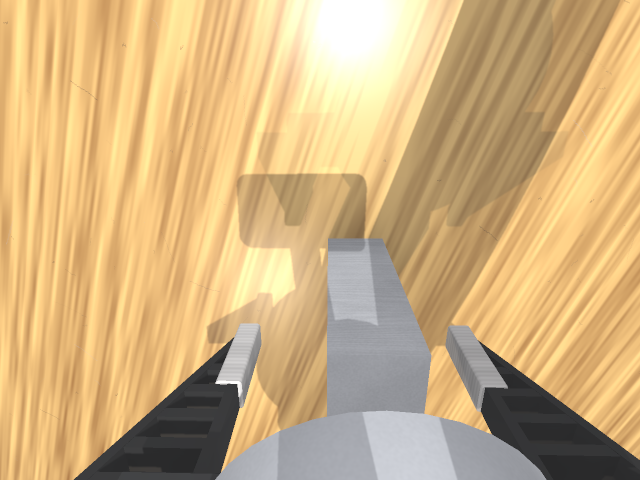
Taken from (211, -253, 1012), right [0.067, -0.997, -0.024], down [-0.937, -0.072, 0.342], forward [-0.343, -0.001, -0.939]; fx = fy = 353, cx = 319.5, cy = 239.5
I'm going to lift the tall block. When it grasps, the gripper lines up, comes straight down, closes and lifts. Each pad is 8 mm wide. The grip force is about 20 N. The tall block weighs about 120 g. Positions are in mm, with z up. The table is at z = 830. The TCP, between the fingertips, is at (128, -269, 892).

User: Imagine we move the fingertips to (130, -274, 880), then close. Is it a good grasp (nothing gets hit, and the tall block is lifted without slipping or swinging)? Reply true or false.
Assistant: true
